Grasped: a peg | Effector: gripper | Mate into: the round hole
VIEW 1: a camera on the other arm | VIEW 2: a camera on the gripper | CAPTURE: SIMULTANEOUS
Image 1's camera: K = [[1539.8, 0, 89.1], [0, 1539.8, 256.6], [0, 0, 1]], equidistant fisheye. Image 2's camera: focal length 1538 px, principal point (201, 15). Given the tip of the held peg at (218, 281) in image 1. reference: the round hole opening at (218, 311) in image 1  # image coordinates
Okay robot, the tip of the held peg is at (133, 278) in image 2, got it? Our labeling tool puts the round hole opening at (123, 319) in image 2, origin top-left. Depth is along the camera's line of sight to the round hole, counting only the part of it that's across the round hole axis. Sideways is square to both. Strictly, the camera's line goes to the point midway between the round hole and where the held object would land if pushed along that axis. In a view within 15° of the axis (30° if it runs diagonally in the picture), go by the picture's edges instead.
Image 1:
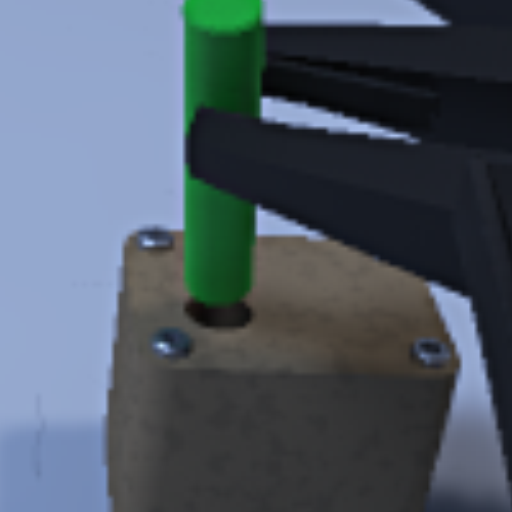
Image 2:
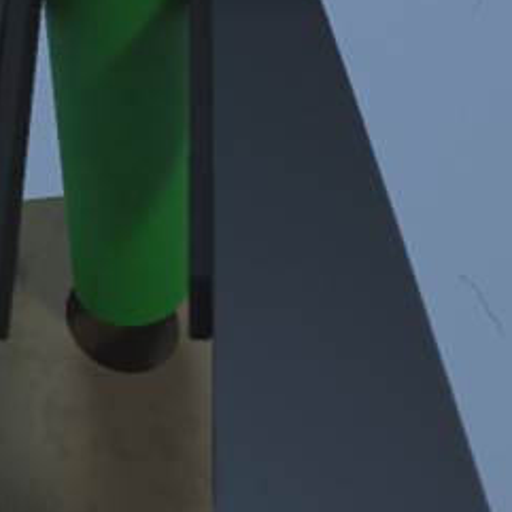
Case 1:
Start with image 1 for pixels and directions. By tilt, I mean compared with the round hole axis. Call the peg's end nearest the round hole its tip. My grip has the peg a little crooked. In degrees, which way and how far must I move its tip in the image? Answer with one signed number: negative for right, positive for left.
4°
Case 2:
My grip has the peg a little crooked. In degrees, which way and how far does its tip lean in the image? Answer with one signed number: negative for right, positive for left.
-4°
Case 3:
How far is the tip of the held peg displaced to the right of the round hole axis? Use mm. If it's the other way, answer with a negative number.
-0.7
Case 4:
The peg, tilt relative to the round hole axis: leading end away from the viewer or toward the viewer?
away
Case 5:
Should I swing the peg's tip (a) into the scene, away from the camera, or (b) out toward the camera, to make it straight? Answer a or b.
b
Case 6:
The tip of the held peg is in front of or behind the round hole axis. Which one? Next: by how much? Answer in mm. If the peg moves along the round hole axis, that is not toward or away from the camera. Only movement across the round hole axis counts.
1.0 mm in front
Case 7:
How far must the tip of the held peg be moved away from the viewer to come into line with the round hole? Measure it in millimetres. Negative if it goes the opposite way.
1.0
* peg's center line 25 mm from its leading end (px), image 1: (221, 174)
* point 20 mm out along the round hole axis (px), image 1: (234, 204)
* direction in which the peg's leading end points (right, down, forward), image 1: [0.05, 0.65, 0.76]
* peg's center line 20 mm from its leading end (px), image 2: (125, 141)
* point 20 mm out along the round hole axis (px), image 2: (195, 201)
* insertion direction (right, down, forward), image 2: [-0.35, 0.64, 0.68]
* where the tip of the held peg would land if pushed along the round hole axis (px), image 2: (112, 312)
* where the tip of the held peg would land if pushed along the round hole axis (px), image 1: (214, 313)
